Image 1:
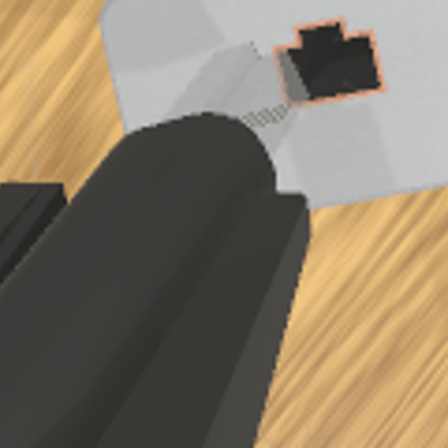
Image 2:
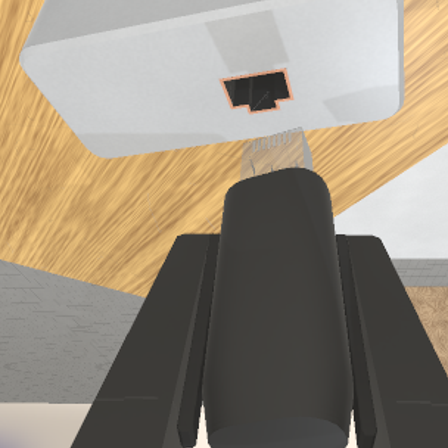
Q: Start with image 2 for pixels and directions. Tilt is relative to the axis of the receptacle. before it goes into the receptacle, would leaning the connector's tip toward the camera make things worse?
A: no

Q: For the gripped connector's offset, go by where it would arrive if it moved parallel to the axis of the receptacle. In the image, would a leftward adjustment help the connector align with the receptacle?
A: Yes

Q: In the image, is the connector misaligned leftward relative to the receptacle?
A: No

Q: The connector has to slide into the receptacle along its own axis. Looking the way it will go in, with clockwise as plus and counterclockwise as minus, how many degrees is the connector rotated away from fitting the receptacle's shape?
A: -7°

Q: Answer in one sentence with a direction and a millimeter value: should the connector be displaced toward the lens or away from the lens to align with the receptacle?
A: It should be displaced 2.9 mm toward the lens.

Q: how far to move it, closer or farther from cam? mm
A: closer, 2.9 mm

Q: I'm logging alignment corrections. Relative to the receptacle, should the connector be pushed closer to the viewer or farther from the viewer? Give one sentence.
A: It should be pushed closer to the viewer.
